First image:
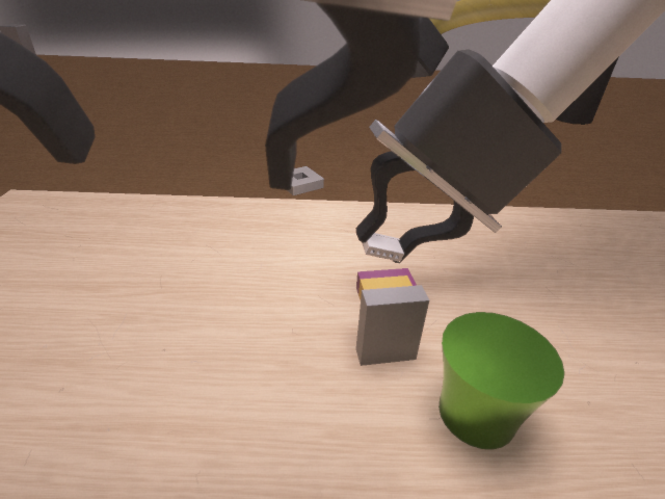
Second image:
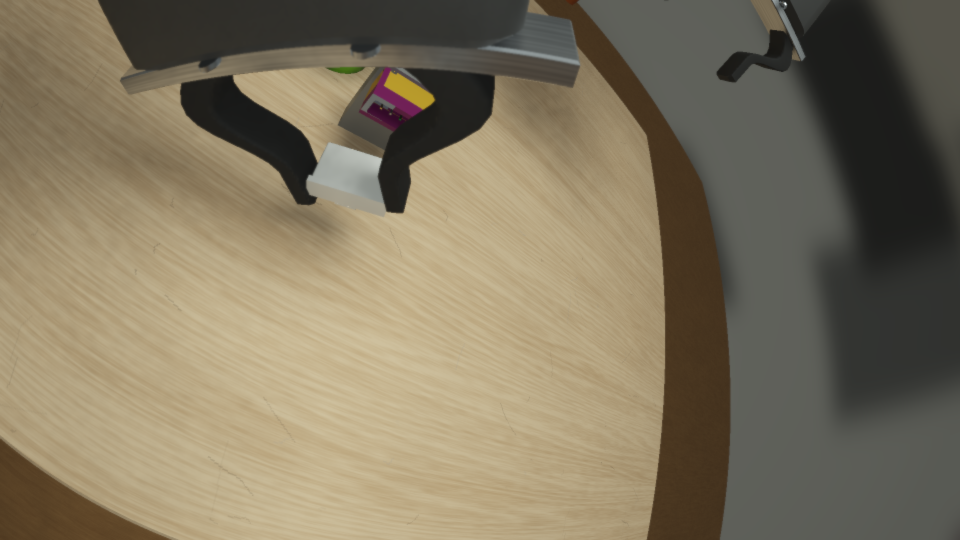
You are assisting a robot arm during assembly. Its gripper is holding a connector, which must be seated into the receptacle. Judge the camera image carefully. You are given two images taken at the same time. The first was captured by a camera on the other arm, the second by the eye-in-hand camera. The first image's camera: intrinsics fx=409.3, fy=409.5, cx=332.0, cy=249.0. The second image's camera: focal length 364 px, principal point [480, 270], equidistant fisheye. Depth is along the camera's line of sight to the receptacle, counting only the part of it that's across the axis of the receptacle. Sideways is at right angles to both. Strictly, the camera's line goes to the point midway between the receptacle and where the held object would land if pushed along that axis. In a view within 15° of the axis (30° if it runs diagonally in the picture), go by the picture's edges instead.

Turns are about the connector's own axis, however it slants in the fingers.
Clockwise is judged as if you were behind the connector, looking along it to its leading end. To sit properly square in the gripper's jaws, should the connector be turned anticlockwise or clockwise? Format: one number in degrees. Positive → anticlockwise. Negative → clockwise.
20
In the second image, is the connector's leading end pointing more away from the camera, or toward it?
Away
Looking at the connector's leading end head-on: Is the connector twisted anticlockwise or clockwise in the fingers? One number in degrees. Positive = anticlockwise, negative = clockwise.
20
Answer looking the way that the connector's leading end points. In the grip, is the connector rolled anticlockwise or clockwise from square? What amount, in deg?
Clockwise, 20°
